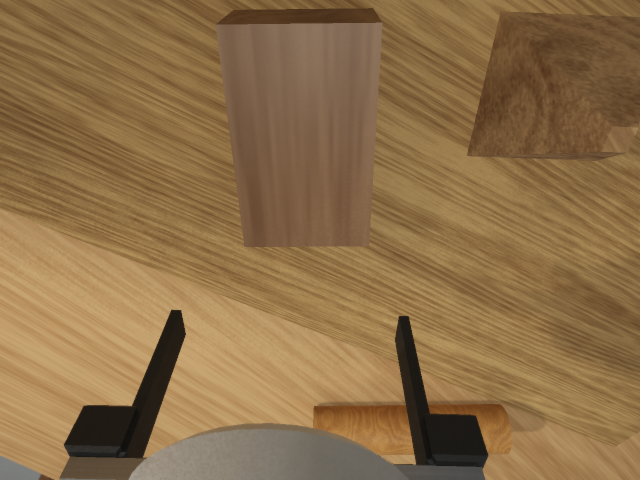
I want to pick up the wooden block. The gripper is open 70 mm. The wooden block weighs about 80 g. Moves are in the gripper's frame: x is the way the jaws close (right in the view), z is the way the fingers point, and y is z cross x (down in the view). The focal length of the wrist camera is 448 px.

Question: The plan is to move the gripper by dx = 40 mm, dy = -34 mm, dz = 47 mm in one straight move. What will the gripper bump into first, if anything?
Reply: The wooden block

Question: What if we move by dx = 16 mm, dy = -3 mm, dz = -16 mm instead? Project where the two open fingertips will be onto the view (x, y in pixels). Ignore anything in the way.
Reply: (223, 351) and (458, 358)

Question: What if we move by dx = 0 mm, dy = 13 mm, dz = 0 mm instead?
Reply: (189, 347) and (391, 353)
